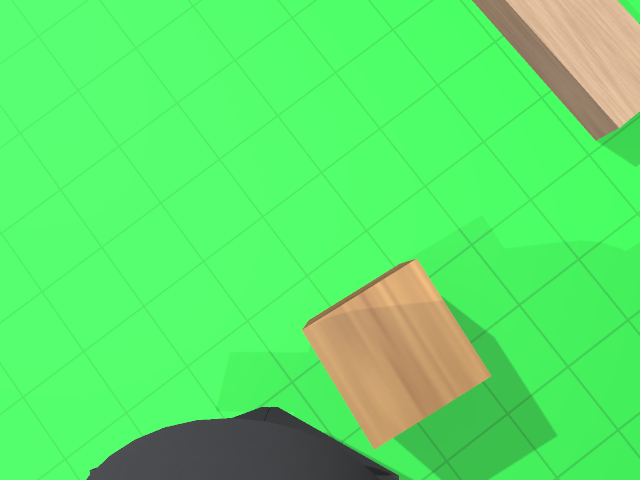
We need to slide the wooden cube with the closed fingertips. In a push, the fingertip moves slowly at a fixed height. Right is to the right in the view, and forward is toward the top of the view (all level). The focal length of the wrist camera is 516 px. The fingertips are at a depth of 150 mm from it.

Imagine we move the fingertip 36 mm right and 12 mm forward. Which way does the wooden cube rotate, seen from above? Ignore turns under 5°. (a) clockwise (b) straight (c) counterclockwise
c

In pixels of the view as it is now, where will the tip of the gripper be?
(393, 377)

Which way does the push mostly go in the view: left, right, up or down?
right

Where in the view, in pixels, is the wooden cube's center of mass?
(388, 344)
